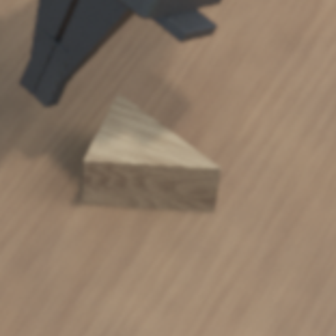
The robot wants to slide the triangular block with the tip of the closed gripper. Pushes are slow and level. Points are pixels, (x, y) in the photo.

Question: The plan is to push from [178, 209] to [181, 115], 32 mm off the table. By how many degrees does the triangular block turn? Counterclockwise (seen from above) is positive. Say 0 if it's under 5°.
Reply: 68
